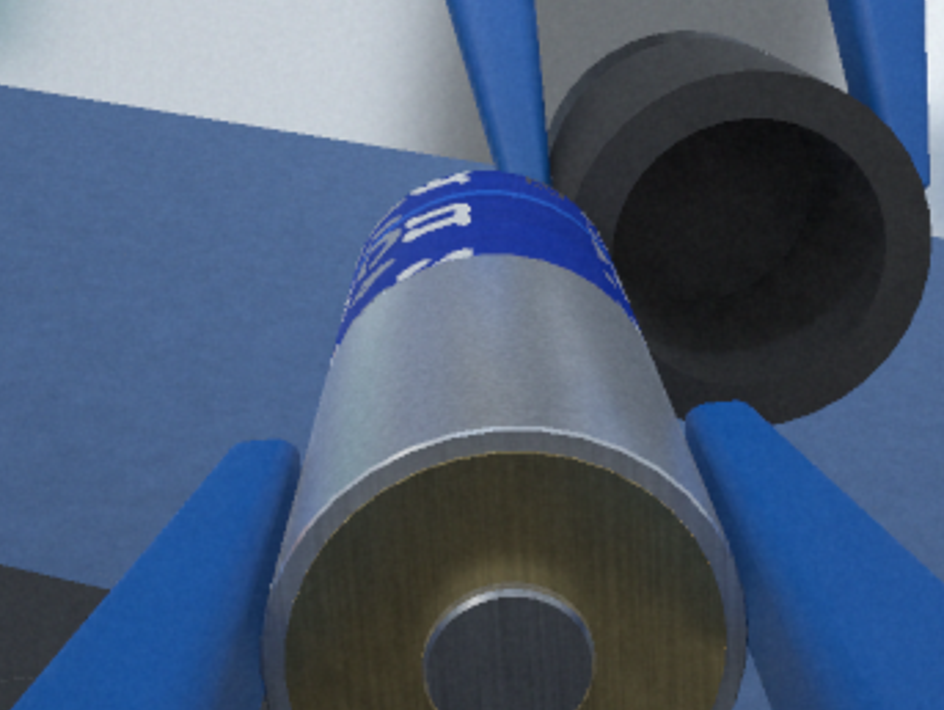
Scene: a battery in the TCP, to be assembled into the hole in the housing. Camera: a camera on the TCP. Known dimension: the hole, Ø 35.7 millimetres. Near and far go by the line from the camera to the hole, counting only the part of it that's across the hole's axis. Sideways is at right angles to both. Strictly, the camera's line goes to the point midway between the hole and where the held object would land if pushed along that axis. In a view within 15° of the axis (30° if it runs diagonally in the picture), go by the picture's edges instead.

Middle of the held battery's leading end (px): (484, 296)
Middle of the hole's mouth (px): (749, 254)
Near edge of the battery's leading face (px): (432, 180)
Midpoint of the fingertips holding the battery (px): (496, 466)
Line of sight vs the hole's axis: 25 degrees
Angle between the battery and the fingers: 1 degree

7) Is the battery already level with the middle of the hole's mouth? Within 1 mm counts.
Yes
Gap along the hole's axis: 0.4 mm
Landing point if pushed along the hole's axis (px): (484, 295)
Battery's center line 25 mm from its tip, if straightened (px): (489, 390)
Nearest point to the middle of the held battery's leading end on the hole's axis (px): (750, 255)
